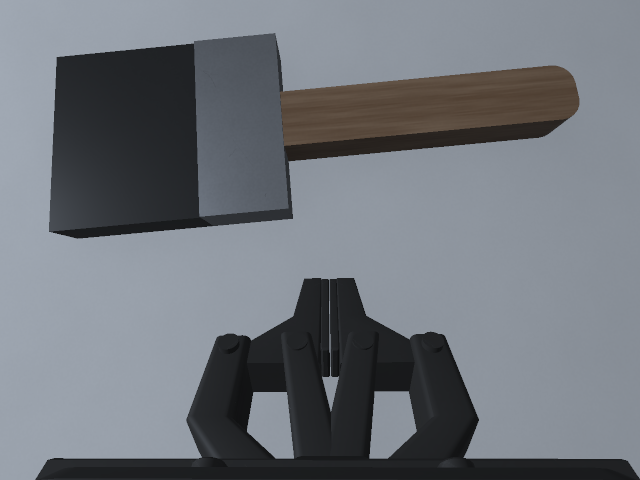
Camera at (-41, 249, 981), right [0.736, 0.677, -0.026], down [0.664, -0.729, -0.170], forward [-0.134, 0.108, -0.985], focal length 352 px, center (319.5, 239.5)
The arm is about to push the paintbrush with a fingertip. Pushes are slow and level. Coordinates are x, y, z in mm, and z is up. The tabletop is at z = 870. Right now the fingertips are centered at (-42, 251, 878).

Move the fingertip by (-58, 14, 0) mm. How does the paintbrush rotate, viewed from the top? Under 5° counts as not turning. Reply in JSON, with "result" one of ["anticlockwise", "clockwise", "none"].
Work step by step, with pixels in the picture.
The push goes from (329, 291) to (224, 132).
In the picture, it goes mostly up.
The center of mass is at (259, 129).
The push's line passes left of the center of mass.
Pushing up, left of the center of mass, turns it clockwise.
Answer: {"result": "clockwise"}

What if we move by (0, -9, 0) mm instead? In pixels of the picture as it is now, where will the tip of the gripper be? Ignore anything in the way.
(308, 314)
